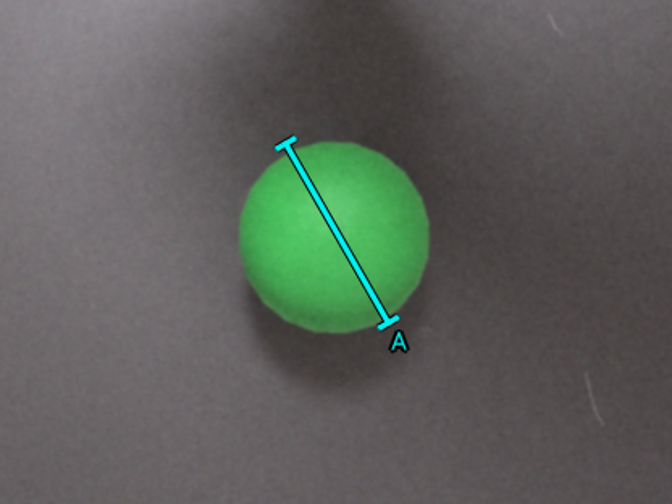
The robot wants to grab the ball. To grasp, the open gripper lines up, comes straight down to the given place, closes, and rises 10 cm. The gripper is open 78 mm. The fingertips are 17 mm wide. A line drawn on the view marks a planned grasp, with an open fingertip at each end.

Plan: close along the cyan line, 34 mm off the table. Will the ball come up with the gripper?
Yes.
